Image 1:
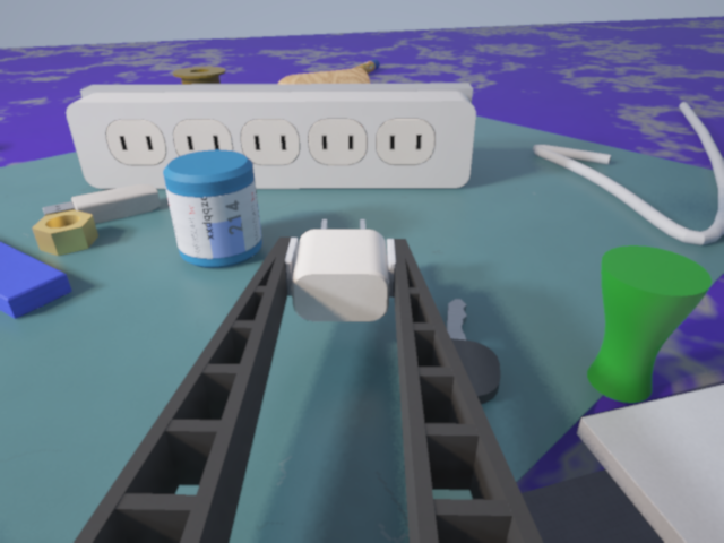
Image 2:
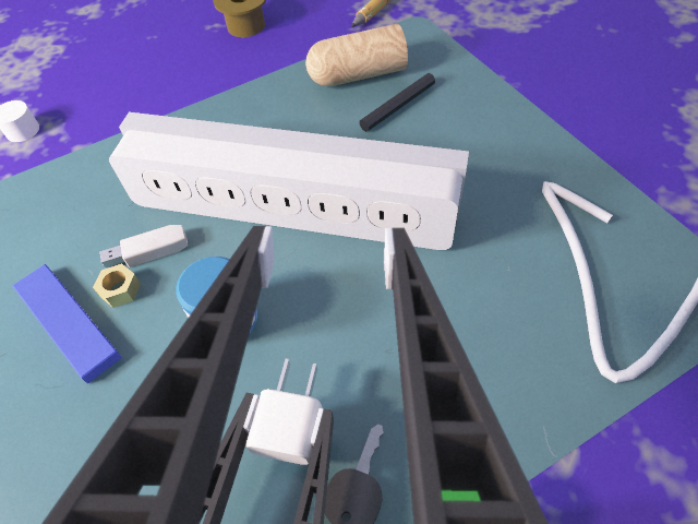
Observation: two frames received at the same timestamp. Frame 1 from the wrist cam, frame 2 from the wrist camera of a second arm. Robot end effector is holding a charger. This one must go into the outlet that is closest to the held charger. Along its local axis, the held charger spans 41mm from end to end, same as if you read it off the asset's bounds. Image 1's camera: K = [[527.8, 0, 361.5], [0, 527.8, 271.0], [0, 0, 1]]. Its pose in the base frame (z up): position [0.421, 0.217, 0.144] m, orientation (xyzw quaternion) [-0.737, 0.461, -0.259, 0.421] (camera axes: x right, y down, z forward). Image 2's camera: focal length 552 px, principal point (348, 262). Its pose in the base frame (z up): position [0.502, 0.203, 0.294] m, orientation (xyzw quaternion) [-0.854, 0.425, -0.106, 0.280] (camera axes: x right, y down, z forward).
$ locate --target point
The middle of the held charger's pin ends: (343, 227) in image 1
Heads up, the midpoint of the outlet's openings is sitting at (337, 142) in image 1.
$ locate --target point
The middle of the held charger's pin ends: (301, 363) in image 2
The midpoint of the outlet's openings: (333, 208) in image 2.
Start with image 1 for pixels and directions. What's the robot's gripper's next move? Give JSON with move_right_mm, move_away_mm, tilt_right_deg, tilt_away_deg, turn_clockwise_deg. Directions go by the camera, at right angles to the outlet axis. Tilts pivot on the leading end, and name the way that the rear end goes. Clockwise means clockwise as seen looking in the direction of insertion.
{"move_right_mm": -7.2, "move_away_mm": -0.7, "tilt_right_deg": -2, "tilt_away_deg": -2, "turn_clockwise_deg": -1}
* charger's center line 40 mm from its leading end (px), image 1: (340, 296)
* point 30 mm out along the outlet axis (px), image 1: (333, 163)
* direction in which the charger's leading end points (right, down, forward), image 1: [-0.01, -0.54, 0.84]
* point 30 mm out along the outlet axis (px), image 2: (319, 253)
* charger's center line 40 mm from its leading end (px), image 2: (278, 453)
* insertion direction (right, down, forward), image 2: [0.22, -0.81, 0.55]
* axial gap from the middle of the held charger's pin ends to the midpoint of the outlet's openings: 89.2 mm
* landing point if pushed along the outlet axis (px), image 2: (346, 212)
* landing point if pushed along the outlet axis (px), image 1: (352, 146)
